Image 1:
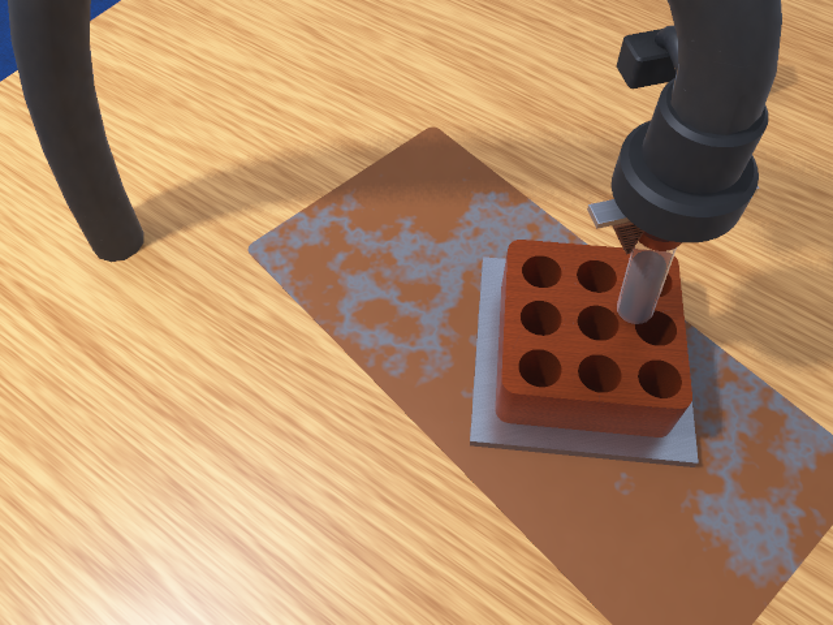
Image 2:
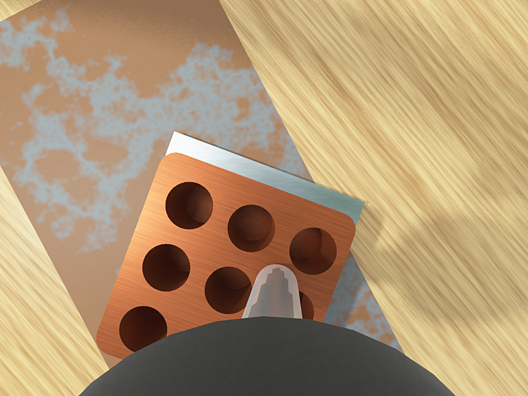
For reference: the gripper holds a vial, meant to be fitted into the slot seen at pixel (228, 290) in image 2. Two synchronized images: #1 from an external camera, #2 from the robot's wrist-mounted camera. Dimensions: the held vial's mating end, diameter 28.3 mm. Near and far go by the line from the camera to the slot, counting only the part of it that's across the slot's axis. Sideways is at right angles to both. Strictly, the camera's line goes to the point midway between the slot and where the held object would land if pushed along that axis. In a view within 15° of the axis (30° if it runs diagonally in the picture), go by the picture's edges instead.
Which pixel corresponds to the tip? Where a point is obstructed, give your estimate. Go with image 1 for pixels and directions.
x=634, y=309
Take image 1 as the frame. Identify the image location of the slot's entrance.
x=598, y=322
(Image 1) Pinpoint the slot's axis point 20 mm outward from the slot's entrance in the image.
x=603, y=309
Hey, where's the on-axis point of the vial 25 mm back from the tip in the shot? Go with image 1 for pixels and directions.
x=640, y=292
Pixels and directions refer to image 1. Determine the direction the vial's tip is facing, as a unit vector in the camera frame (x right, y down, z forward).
[0.09, 0.51, 0.86]
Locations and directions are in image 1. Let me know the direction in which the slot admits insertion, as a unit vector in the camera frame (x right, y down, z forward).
[0.00, 0.53, 0.85]
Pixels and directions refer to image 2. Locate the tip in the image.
x=276, y=284
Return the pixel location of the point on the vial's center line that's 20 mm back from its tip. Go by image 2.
x=275, y=295
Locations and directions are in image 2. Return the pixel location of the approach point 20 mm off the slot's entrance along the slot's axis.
x=224, y=301
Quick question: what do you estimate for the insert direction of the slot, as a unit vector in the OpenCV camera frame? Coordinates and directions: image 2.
[-0.01, 0.00, 1.00]
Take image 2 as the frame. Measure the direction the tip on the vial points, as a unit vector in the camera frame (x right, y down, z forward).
[0.08, 0.00, 1.00]
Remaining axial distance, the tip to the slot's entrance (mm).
1.3 mm
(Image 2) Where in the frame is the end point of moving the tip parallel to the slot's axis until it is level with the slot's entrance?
x=276, y=284
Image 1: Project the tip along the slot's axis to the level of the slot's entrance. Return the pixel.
x=634, y=310
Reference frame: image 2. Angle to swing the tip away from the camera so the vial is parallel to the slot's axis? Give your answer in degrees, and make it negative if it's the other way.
+1
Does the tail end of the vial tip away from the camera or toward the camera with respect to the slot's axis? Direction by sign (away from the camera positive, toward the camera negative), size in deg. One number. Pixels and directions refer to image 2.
+1
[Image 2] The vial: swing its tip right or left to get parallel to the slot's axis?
left
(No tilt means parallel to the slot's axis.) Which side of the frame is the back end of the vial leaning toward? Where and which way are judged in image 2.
Left
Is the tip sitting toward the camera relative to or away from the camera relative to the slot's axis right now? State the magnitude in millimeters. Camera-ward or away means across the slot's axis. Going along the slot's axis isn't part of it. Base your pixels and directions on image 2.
6.8 mm toward
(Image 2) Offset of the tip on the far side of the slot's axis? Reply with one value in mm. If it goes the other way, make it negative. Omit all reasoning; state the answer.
-6.8
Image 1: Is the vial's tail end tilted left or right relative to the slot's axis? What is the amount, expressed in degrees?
4° left
